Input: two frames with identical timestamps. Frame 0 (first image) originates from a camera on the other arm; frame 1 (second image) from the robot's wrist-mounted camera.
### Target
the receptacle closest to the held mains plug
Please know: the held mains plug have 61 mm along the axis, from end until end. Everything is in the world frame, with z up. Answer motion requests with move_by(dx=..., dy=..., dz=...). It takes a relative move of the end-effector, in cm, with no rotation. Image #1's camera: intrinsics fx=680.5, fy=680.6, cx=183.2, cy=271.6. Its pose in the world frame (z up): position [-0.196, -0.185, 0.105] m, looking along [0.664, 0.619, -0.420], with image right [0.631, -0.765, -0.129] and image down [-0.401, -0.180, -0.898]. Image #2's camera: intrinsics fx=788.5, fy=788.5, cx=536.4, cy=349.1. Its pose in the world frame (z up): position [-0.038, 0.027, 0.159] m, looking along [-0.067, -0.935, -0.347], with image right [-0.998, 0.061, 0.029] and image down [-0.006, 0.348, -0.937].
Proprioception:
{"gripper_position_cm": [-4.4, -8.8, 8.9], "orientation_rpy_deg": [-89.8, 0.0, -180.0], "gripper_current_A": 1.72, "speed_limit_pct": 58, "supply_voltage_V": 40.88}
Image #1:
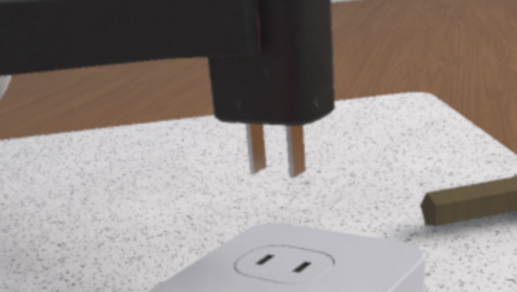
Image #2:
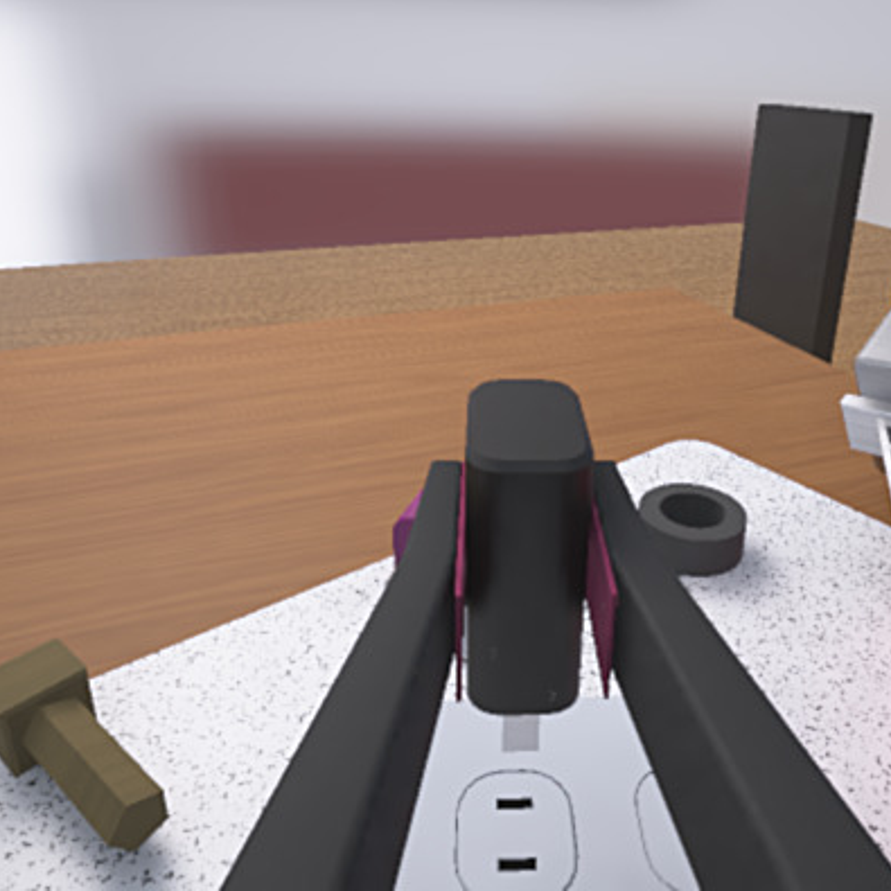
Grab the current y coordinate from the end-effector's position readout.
-8.8 cm

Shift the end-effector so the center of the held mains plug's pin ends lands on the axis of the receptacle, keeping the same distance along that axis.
move_by(dx=0.0, dy=0.0, dz=0.0)

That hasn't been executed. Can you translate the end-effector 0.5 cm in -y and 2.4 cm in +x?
move_by(dx=2.4, dy=-0.5, dz=0.0)
